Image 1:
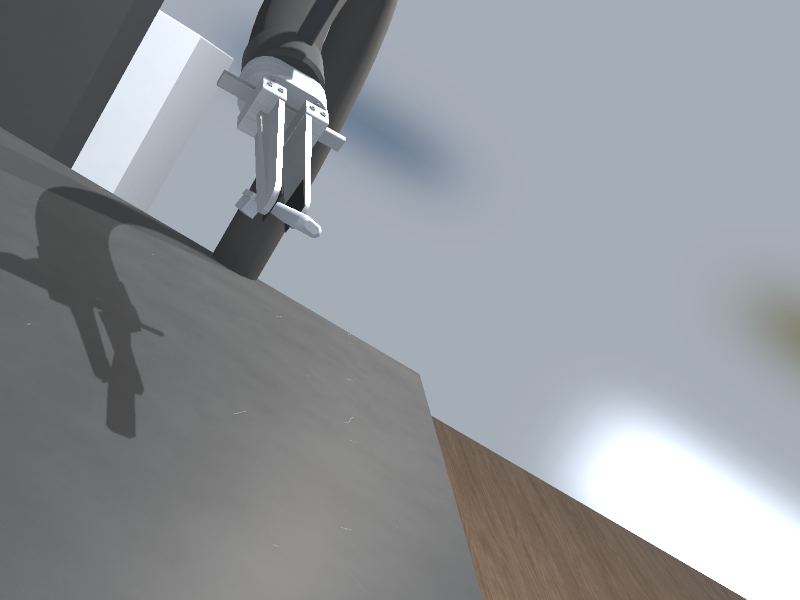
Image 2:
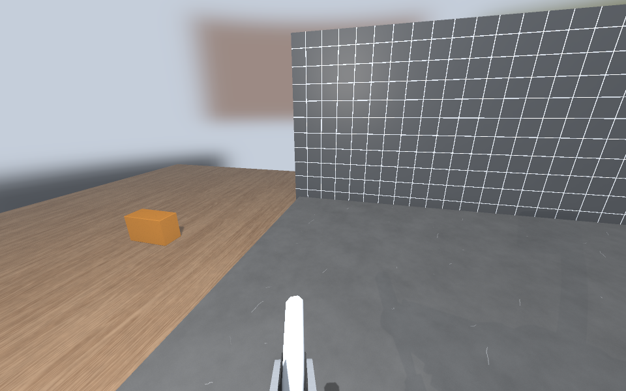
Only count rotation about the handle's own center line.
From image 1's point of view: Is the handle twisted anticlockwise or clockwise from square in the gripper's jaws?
Clockwise
